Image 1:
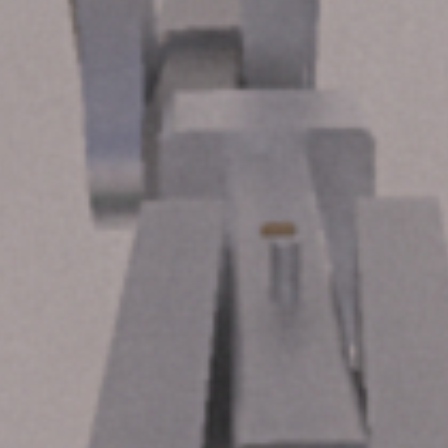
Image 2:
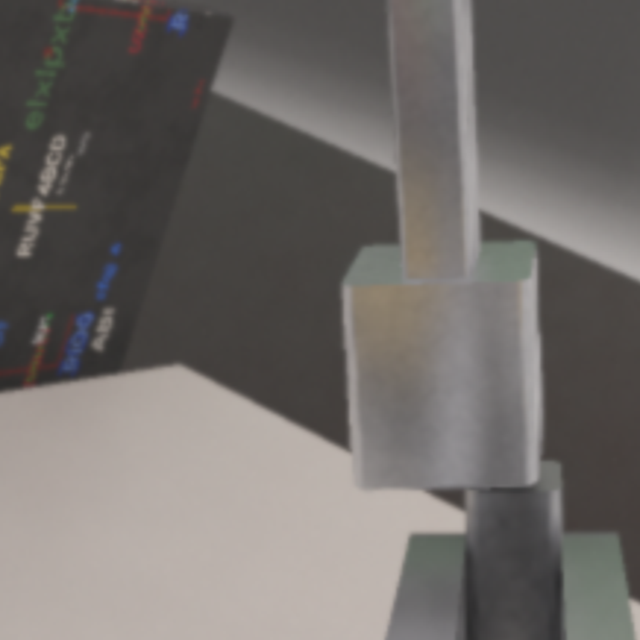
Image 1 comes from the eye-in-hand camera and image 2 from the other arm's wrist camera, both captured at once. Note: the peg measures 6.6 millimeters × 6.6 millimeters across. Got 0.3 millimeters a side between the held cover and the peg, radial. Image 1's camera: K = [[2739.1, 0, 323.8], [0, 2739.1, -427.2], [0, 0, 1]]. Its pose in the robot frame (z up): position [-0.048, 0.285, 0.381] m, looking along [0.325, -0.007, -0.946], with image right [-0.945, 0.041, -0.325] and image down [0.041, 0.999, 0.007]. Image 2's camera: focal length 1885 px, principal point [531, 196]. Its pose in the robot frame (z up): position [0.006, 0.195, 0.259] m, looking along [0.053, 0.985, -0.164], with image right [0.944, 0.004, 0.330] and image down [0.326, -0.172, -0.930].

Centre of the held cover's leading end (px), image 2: [452, 460]
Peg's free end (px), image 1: [193, 158]
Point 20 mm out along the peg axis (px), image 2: [513, 193]
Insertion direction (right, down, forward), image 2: [0.00, 0.99, 0.17]
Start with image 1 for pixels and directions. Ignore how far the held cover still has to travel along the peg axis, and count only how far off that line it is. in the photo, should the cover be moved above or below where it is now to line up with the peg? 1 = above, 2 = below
1
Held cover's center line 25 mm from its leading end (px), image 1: [272, 281]
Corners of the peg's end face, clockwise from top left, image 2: [467, 460], [560, 460], [561, 491], [464, 491]
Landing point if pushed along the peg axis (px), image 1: [263, 186]
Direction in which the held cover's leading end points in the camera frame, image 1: [-0.04, 0.02, 1.00]
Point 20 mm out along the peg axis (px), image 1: [178, 232]
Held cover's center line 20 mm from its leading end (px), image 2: [438, 182]
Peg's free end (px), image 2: [513, 475]
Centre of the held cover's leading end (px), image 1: [263, 188]
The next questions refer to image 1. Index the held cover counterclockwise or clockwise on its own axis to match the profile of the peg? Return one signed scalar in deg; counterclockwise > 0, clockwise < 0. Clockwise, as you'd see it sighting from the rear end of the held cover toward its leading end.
2
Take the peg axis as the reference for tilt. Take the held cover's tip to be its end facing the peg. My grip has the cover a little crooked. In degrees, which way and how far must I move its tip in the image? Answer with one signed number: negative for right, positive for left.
-2°
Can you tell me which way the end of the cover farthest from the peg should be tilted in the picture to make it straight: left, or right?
Left
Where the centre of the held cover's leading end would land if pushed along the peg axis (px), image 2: [452, 466]
